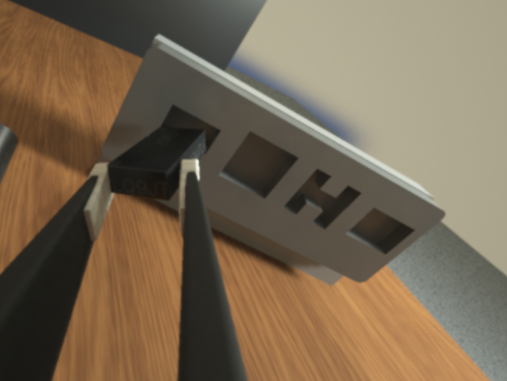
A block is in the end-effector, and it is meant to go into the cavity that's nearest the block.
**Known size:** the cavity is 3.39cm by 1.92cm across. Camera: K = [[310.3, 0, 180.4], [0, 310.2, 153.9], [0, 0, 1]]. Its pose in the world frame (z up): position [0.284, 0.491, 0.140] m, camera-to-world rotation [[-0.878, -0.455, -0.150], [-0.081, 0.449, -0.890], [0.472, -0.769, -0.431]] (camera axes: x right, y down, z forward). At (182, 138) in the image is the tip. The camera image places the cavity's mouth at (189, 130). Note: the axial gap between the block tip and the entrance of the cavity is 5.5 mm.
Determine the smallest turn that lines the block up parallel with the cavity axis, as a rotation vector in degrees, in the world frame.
[3, 0, 15]
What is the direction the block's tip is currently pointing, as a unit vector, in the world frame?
[-0.26, -0.97, 0.05]
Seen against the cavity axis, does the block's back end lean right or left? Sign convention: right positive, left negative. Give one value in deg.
-15
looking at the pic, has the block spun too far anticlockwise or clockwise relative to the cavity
anticlockwise
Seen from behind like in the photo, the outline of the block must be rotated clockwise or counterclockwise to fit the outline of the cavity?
clockwise
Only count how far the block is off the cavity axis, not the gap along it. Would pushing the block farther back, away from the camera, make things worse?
Yes
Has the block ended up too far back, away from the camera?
Yes
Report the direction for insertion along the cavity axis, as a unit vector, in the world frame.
[0.00, -1.00, 0.00]
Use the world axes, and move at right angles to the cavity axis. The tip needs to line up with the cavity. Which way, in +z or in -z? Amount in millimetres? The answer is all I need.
5.0 mm +z
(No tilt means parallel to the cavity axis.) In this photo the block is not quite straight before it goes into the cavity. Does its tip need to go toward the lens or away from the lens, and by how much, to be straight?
Toward the lens, 3°
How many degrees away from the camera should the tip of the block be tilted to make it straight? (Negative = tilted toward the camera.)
-3°
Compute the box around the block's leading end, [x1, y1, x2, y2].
[161, 127, 204, 150]
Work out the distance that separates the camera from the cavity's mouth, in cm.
19.3 cm
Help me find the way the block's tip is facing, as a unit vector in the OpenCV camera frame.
[0.33, -0.35, 0.88]
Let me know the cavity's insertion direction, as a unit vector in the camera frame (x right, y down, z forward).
[0.08, -0.45, 0.89]
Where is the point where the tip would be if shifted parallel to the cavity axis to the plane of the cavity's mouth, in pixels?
(183, 135)
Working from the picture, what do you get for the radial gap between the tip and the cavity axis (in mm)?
5.2
